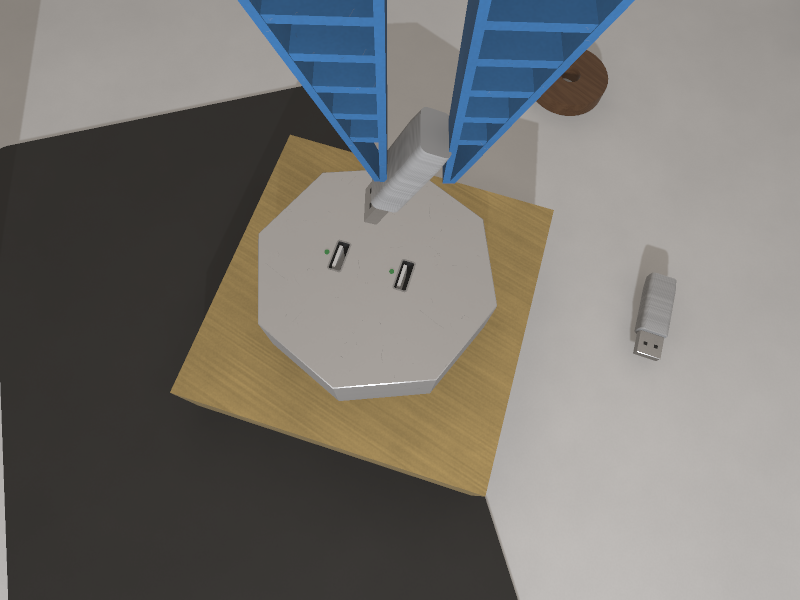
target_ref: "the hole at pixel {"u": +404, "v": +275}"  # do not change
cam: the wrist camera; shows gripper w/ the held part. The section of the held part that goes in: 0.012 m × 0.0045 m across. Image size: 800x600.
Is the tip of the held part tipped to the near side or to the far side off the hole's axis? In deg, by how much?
far side, 2°
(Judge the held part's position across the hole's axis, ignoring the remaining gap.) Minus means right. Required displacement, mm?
-13 mm
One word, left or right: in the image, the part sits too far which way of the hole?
left
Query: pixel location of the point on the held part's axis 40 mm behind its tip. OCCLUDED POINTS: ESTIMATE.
[427, 141]
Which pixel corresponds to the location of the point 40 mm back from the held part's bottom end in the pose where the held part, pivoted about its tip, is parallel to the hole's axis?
[367, 126]
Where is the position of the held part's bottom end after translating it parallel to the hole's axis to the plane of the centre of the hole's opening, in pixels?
[372, 260]
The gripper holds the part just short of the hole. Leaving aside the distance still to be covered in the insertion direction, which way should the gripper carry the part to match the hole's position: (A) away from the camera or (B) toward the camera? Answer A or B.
B
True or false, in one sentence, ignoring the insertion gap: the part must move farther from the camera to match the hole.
False, it must not move farther from the camera.
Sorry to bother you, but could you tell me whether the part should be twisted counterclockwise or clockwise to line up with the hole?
Clockwise
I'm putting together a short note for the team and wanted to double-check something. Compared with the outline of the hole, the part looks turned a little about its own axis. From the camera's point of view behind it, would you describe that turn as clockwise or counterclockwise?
Counterclockwise
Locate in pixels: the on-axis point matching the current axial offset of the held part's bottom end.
[409, 224]
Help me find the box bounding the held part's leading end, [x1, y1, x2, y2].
[363, 188, 378, 225]
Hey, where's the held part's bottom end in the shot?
[370, 206]
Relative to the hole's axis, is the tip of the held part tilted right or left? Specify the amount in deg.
left, 23°
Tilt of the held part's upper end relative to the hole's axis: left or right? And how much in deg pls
right, 23°
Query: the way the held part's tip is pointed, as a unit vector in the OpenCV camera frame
[-0.42, 0.26, 0.87]
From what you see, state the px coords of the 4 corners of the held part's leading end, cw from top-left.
[365, 188], [378, 191], [376, 225], [363, 222]
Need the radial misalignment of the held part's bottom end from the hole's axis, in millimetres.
14 mm
